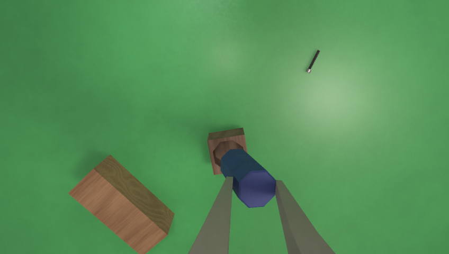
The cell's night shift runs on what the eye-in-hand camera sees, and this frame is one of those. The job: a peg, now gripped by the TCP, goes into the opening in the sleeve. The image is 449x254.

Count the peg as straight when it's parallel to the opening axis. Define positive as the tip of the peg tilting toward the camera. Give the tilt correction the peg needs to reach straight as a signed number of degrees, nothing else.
3

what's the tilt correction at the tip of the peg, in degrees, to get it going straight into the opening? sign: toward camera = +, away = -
+3°

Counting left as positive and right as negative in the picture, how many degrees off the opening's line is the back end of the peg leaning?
-14°

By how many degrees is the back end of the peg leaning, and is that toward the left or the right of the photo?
14°, toward the right.

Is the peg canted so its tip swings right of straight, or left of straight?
Left

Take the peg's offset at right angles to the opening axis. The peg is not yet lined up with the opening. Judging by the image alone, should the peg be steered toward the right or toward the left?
Toward the left
